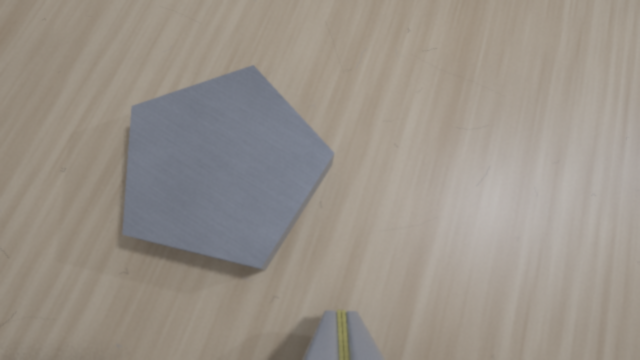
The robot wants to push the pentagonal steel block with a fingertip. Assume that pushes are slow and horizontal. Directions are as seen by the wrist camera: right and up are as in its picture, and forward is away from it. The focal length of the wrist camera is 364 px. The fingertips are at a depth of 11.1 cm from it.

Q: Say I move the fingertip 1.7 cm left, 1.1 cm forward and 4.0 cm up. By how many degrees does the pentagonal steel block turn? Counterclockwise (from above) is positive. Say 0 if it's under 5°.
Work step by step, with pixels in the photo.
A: The push goes from (339, 319) to (286, 188).
In the photo, it goes mostly up.
The center of mass is at (225, 166).
The push's line passes right of the center of mass.
Pushing up, right of the center of mass, turns it counterclockwise.
Answer: 11
